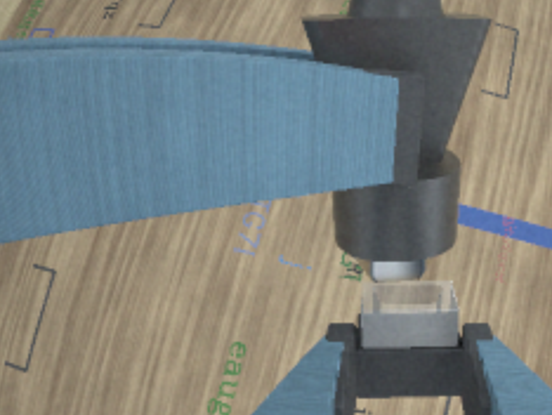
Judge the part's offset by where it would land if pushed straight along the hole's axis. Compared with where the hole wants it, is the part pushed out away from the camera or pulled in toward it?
Pulled in
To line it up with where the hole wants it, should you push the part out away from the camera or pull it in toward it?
Push out
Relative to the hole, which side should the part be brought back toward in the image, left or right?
Right
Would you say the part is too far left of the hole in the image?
Yes
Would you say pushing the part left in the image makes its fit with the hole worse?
Yes
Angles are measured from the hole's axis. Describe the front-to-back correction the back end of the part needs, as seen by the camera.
Leaning away from the camera
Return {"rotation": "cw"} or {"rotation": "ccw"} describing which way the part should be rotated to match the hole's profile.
{"rotation": "cw"}
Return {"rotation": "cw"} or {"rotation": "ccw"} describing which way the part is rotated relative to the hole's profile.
{"rotation": "ccw"}
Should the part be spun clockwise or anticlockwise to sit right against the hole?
clockwise
